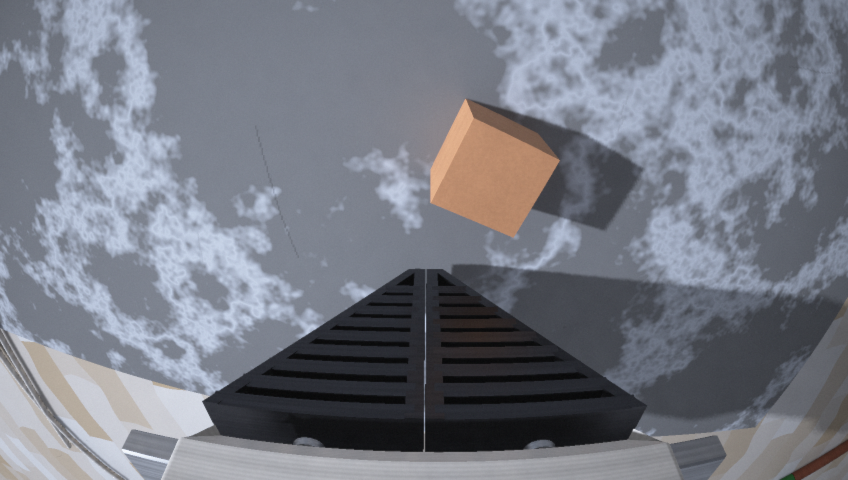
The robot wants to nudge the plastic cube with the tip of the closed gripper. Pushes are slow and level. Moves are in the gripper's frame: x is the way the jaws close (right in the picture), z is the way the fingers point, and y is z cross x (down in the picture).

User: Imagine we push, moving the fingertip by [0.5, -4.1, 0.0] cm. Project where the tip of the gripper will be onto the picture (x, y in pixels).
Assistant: [446, 156]

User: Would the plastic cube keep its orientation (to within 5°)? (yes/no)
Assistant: no

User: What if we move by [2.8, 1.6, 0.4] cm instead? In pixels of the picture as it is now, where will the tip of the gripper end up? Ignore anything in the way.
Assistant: [515, 327]

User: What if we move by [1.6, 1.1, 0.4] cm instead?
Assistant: [476, 316]
